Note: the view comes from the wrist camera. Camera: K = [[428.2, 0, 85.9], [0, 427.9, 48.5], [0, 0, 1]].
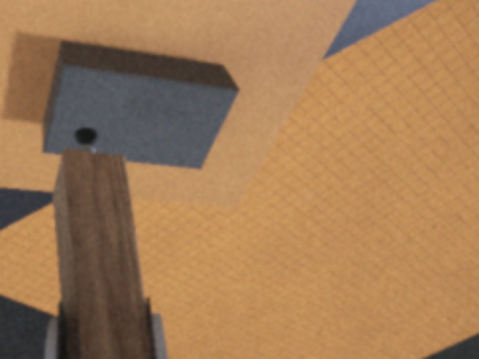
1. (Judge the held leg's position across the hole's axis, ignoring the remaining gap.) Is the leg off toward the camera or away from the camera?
toward the camera
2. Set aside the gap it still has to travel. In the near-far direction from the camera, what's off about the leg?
It's too near the camera.
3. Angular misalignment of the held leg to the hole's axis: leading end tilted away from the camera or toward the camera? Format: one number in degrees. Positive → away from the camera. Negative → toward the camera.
+4.3
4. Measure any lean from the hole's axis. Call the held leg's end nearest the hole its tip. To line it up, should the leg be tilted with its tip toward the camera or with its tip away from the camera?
Tilt it 4.3° with its tip toward the camera.
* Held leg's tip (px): (86, 154)
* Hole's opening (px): (85, 137)
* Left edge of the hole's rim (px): (74, 138)
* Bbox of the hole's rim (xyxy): [74, 128, 97, 145]
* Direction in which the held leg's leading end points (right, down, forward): [-0.07, -0.45, 0.89]
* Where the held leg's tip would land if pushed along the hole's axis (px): (82, 119)
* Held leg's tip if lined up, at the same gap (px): (90, 173)
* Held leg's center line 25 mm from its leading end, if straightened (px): (93, 215)
